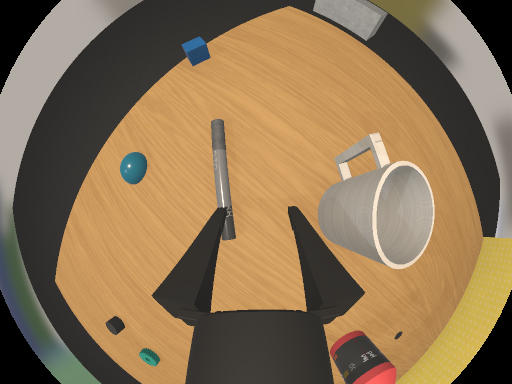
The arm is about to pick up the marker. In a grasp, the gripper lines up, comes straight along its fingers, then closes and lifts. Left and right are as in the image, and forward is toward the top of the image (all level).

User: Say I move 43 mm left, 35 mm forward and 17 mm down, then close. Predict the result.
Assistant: It's held firmly, and lifts cleanly.

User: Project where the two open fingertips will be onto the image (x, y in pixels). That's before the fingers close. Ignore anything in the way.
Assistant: [194, 178] and [246, 177]

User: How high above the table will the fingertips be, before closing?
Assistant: 7 mm

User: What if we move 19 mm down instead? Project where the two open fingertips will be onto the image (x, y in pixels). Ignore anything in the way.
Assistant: [229, 209] and [285, 208]
